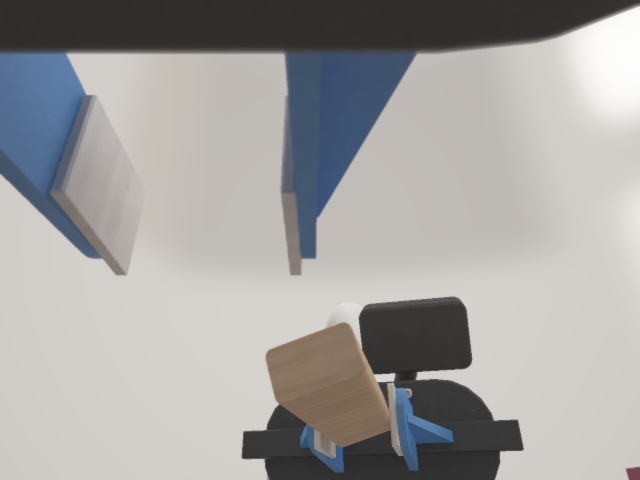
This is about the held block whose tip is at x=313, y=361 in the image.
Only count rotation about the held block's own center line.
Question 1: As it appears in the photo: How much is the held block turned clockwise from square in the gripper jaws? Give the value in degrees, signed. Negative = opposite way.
-17
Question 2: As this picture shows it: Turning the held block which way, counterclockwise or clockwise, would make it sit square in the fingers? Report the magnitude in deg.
17° clockwise
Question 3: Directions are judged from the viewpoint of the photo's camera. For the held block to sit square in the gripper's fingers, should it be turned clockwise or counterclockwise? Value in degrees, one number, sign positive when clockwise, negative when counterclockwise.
17
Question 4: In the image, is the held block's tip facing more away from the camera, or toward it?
Toward
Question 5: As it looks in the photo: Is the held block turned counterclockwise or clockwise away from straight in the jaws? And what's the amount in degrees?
17° counterclockwise
